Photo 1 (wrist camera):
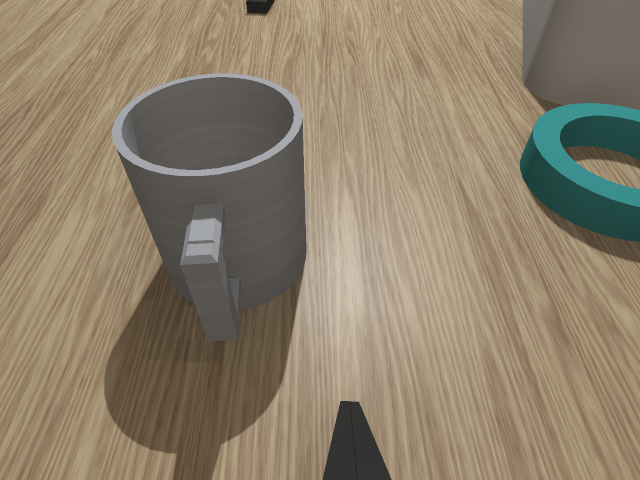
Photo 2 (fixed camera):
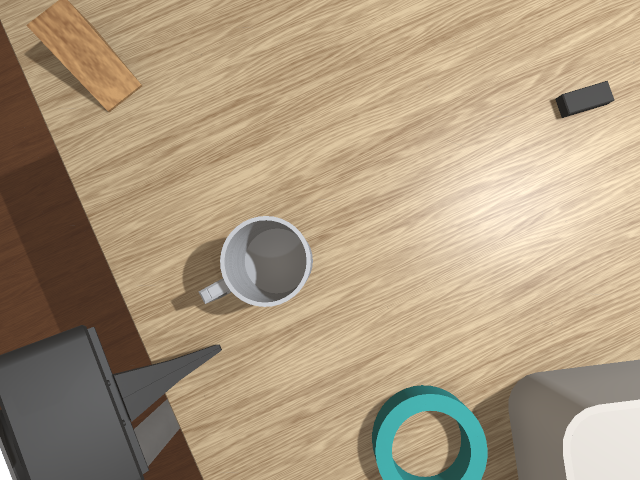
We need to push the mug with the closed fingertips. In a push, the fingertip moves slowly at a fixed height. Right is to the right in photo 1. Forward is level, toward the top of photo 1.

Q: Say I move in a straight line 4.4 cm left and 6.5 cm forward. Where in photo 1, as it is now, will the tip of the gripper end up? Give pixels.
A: (254, 278)

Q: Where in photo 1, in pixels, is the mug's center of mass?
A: (226, 213)

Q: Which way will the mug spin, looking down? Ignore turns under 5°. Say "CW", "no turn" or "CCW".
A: no turn

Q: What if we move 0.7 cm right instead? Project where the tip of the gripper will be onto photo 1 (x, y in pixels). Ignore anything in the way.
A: (366, 412)
